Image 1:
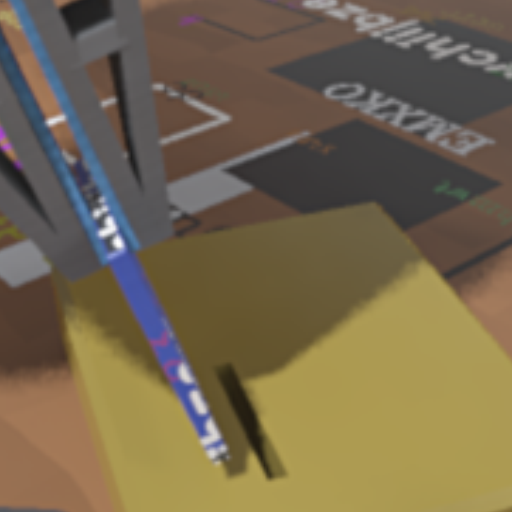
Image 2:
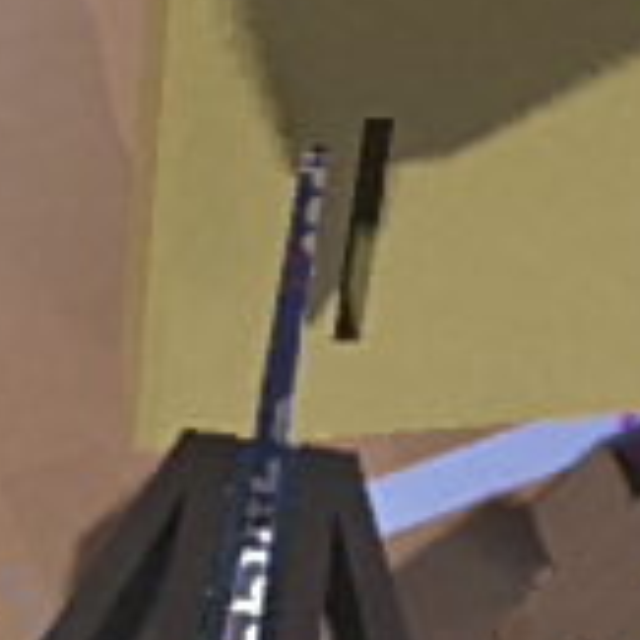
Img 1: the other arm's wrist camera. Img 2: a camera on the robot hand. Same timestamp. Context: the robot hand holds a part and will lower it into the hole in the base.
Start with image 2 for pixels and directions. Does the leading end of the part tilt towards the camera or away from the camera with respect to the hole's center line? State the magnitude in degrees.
7 degrees away
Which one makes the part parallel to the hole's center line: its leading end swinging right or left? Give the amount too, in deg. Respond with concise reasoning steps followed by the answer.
Leading end at (300, 262)
30 mm back along its center line: (260, 509)
If it were straight, that would be at (383, 517)
The difference has a component of 112.7 px left
At about 14.3 px/mm, that's 112.7 / 14.3 = 7.9 mm
Its back end leans asin(7.9 / 30) = 15° that way, so its leading end points right
So: 15 degrees left
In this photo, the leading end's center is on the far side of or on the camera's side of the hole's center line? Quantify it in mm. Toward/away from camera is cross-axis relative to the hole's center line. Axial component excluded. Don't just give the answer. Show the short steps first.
Image 2: leading end at (300, 262), hole at (362, 234)
Image 1: leading end at (196, 403), hole at (248, 418)
Let g be the gap along the axis, d the offset away from image 2's camera, and s the offset to the right in image 2
s ≈ -5.9 mm
In image 2 it looks 0.3 mm out along the axis: 0.63 g + 0.78 d + 0.02 s = 0.3
In image 1 it looks 2.2 mm out along the axis: 0.77 g - 0.51 d + 0.39 s = 2.2
Solving: g = 4.0 mm, d = -2.7 mm
So: 2.7 mm to the camera's side
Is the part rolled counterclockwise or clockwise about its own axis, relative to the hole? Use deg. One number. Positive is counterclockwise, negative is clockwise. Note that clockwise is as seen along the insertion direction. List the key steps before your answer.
Across its leading end, its midline runs from (288, 260) to (312, 263)
Matched to the hole, that would run from (288, 260) to (312, 263)
So it's rolled about 0°
So: 0
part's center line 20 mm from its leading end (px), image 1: (136, 283)
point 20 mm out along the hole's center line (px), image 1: (241, 289)
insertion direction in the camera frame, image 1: [0.04, 0.83, 0.55]
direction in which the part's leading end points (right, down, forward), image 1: [0.31, 0.75, 0.58]
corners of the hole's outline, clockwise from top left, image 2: (364, 118), (394, 117), (360, 341), (332, 343)
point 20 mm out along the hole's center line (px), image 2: (419, 382)
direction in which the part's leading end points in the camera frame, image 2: [0.04, -0.43, 0.90]
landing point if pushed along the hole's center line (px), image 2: (291, 234)
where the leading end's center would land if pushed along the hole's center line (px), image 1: (199, 427)
